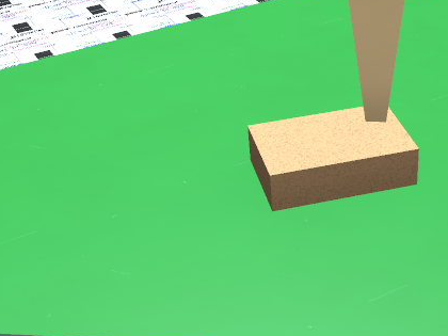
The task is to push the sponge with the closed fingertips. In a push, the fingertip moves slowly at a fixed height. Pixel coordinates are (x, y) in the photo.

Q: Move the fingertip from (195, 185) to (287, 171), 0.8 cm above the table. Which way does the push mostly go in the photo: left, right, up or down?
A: right

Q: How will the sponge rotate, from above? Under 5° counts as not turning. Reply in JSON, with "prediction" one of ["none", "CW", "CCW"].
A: {"prediction": "none"}
